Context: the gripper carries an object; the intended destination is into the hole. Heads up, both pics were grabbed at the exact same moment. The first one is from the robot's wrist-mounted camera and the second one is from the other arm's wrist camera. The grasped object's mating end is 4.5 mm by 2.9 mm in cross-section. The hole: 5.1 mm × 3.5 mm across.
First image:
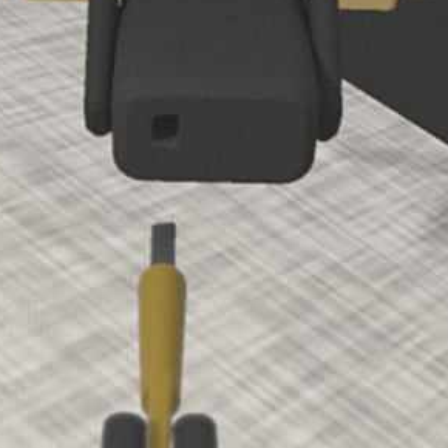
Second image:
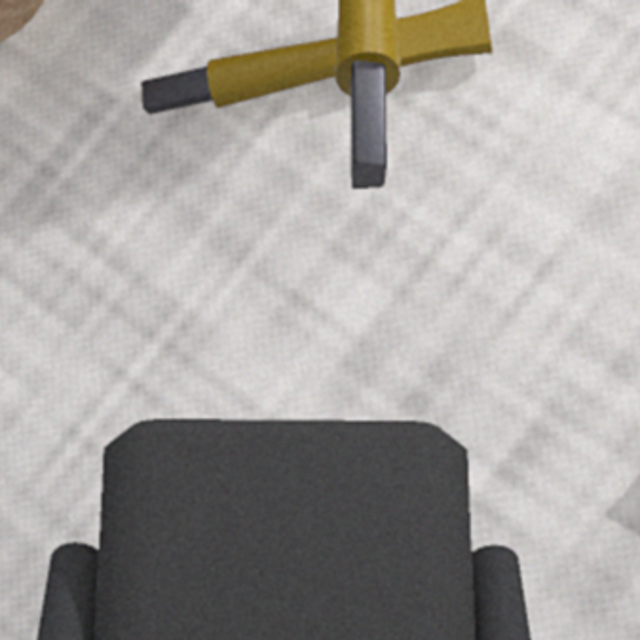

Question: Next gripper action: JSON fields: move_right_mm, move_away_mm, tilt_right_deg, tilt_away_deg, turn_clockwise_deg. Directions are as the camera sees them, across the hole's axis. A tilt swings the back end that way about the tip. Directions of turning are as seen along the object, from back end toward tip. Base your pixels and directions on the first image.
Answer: {"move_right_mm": 0.0, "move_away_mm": 0.1, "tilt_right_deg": 0, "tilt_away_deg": 0, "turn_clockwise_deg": 0}
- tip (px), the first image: (163, 236)
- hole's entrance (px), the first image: (165, 130)
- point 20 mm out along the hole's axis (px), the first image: (163, 214)
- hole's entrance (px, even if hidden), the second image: (372, 444)
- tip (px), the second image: (369, 176)
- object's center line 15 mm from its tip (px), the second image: (367, 29)
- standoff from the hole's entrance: 25 mm
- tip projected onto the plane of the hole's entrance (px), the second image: (372, 444)
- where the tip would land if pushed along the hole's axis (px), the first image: (165, 129)
